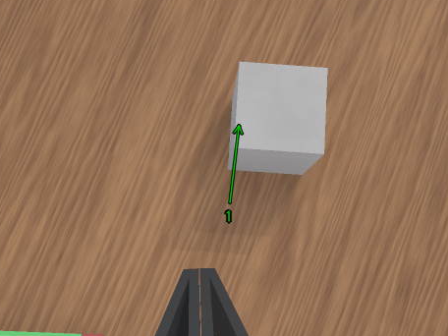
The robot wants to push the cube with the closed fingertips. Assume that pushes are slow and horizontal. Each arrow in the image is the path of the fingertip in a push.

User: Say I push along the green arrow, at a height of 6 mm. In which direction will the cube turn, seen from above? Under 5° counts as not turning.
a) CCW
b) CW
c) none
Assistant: b
